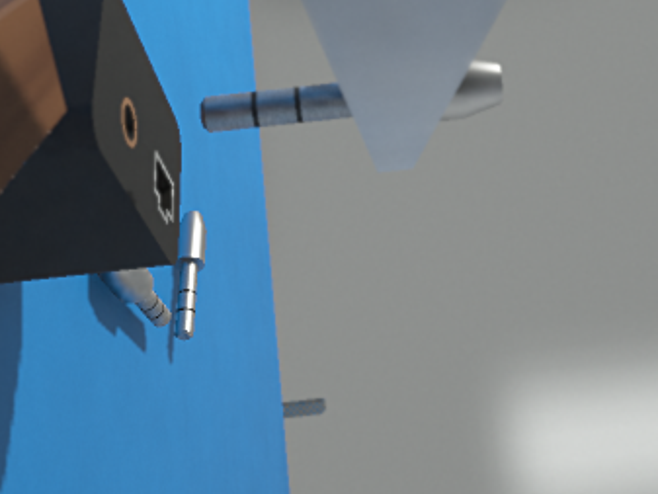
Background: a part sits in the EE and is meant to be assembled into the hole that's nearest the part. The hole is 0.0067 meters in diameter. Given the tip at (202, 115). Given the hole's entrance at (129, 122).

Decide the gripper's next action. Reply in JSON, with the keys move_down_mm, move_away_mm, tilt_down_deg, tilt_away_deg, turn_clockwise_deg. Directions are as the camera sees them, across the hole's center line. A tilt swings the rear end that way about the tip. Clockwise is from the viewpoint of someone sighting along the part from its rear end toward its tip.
{"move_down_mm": -0.1, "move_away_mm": 0.0, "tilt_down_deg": 0, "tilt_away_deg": 0, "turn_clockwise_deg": 0}

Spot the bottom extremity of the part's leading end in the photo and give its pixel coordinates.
(204, 127)

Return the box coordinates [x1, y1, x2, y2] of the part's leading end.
[199, 102, 205, 127]

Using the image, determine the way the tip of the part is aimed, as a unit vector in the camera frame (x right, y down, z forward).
[-0.99, 0.11, -0.02]

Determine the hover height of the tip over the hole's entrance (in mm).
13 mm

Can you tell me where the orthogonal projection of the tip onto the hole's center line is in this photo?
(202, 114)

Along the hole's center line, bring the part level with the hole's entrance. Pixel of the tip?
(129, 123)

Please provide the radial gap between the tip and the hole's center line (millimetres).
0 mm
